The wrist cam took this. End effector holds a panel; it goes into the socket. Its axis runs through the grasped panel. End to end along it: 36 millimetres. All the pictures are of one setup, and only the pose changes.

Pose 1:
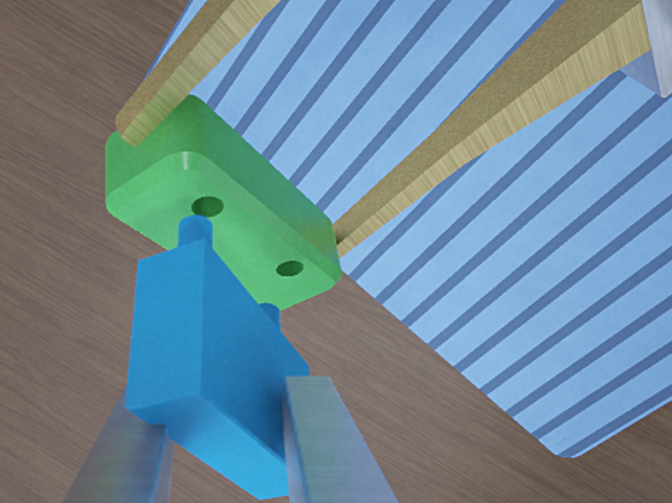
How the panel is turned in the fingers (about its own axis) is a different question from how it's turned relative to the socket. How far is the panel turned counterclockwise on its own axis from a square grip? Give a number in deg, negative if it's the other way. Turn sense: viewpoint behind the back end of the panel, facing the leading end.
27
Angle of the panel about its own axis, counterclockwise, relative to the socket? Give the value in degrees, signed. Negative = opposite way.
-11
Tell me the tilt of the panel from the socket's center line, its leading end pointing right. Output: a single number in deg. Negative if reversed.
5
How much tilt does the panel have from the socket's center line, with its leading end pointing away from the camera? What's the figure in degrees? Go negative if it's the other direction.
4
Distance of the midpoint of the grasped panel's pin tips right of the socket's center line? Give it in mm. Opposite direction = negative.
-4.2
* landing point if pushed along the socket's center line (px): (228, 222)
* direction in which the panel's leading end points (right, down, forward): [0.00, -0.85, 0.53]

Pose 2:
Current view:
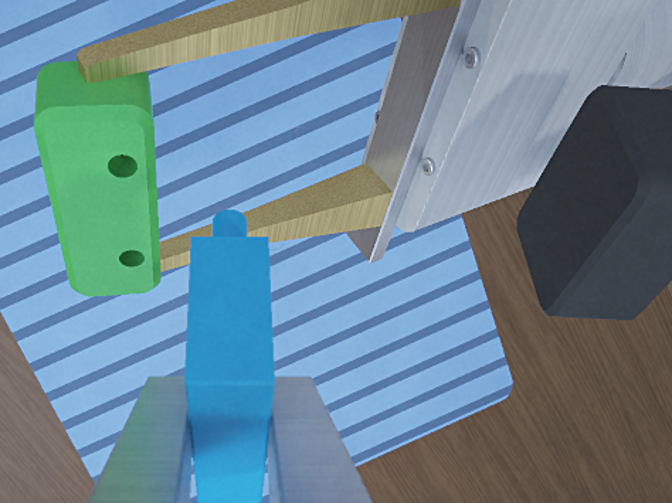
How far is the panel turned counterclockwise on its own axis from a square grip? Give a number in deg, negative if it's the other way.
0
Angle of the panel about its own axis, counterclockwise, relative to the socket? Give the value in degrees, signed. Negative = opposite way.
3
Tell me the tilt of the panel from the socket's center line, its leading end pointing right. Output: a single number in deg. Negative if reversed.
7
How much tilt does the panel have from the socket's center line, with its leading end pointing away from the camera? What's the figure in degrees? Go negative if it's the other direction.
1
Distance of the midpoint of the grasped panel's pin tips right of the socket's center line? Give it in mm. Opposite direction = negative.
19.1
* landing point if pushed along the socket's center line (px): (213, 170)
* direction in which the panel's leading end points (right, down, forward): [0.00, -0.83, 0.57]

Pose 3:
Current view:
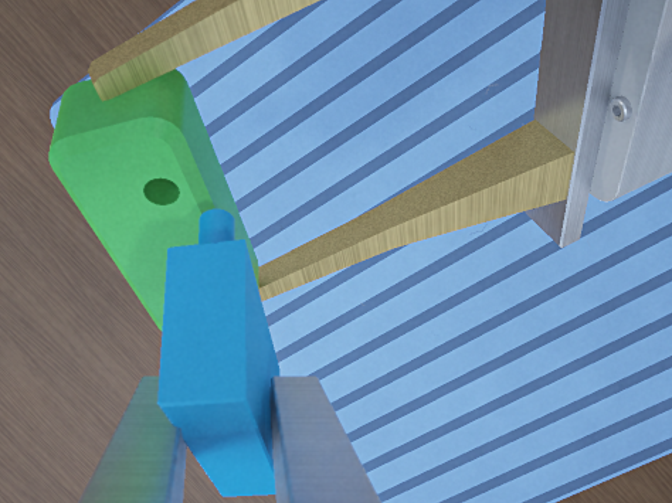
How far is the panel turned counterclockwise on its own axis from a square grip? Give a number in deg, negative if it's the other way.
11
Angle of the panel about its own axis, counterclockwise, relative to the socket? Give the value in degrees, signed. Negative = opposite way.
-6
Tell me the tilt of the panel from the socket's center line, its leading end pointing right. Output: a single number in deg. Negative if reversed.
0
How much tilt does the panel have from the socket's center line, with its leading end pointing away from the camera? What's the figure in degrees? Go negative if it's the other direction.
-5
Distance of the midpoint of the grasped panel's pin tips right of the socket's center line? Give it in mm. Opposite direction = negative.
7.8
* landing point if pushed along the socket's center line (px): (232, 253)
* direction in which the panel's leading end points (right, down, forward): [0.01, -0.87, 0.49]

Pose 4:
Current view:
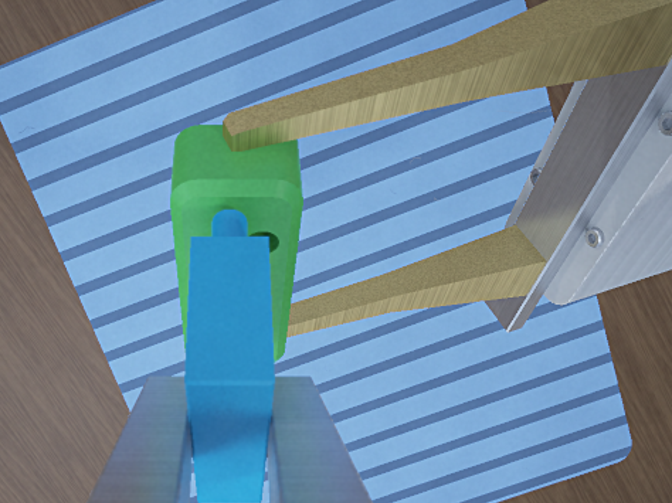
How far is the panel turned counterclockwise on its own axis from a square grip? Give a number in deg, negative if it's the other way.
0
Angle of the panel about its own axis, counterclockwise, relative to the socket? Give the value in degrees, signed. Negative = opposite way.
0
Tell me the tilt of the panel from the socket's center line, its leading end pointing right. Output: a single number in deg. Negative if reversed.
0
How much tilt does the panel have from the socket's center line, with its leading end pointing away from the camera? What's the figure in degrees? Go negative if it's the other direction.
0
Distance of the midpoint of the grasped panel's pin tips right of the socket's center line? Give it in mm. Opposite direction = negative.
-5.6
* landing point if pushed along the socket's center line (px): (229, 264)
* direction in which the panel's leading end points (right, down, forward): [0.00, -0.83, 0.57]

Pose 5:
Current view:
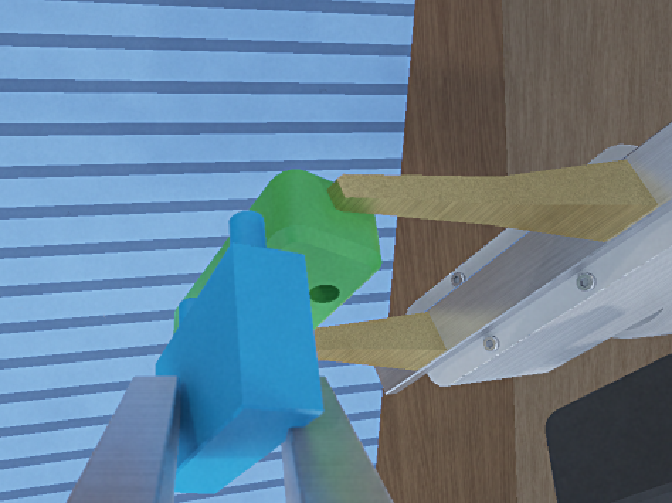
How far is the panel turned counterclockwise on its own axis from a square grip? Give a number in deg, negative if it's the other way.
-21
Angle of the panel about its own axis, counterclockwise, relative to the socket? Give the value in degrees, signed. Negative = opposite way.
6
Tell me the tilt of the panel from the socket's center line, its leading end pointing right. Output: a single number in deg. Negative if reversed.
-3
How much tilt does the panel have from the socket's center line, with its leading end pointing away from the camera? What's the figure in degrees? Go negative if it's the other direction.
-6
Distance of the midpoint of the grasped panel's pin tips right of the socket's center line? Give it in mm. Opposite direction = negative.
-13.5
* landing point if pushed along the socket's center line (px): (217, 258)
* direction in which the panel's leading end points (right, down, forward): [-0.05, -0.89, 0.45]

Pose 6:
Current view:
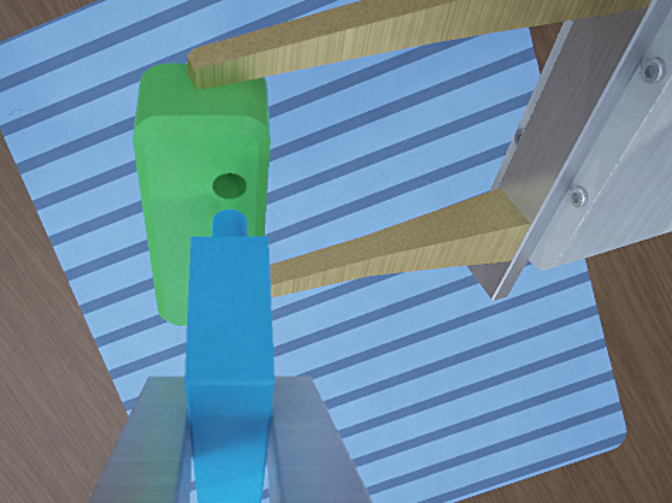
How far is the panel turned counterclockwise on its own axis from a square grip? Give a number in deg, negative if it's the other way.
0
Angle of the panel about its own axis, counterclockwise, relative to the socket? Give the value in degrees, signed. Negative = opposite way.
0
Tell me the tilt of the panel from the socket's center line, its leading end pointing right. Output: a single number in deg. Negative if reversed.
0
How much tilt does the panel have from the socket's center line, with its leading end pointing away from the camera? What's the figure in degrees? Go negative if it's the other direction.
0
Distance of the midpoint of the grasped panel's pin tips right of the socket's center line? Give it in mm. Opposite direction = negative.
0.0
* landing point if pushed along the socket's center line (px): (229, 242)
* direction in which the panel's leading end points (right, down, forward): [0.00, -0.83, 0.57]

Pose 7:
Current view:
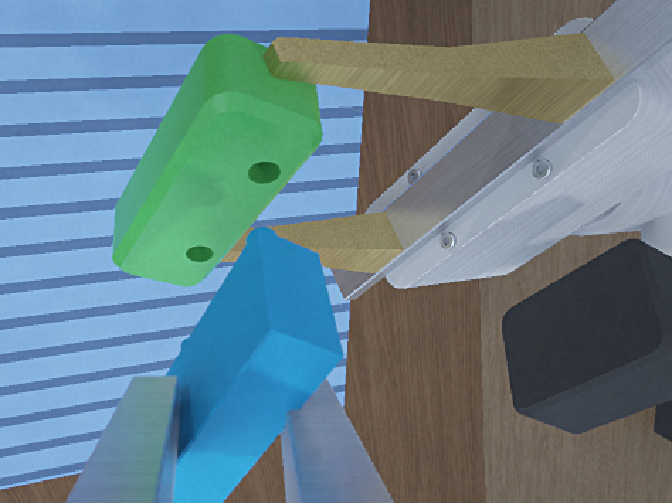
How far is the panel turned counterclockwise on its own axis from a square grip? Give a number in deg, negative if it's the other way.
-27
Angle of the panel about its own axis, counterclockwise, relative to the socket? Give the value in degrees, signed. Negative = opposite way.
-1
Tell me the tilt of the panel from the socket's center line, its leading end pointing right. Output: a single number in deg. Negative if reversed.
-1
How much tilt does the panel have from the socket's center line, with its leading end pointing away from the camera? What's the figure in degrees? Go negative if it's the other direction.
21
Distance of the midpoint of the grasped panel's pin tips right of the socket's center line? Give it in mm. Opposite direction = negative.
-1.2
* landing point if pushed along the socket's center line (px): (223, 224)
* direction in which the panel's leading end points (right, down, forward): [-0.04, -0.66, 0.75]

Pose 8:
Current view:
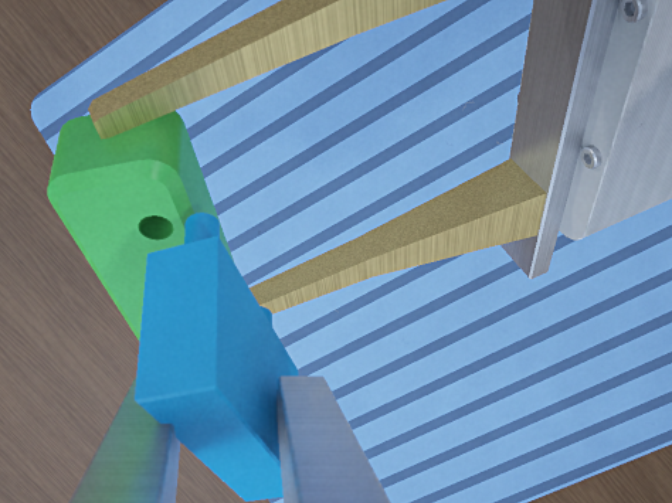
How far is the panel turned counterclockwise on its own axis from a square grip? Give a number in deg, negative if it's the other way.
21
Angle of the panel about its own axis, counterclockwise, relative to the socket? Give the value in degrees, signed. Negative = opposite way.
8
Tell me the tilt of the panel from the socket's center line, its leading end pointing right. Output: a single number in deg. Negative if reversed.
0
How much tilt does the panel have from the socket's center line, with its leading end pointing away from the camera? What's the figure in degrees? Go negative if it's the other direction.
-1
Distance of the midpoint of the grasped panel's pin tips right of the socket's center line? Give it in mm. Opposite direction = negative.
9.7
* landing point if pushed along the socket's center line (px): (232, 267)
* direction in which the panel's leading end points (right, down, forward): [0.00, -0.84, 0.54]
